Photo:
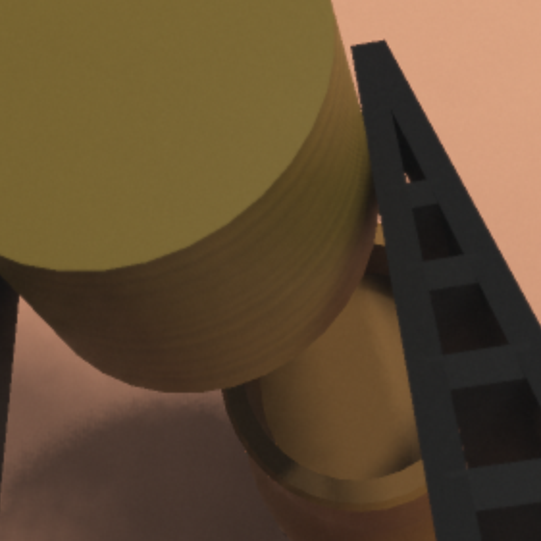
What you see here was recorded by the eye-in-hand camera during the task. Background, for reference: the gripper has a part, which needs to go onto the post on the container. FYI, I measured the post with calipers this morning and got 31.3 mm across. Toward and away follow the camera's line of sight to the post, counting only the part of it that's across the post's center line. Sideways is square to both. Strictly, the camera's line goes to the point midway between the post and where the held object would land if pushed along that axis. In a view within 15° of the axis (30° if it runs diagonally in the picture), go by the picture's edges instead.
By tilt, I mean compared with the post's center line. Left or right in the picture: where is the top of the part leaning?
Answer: Right
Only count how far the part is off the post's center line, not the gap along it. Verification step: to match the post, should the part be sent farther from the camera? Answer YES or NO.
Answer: NO
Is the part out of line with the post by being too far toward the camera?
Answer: No
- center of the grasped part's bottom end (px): [197, 201]
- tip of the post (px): [352, 353]
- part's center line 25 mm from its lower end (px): [128, 78]
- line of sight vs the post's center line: 18 degrees
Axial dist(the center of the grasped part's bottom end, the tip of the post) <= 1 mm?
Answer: no
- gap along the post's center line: 0.0280 m
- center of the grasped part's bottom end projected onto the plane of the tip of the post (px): [256, 295]
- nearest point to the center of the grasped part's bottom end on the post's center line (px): [306, 263]
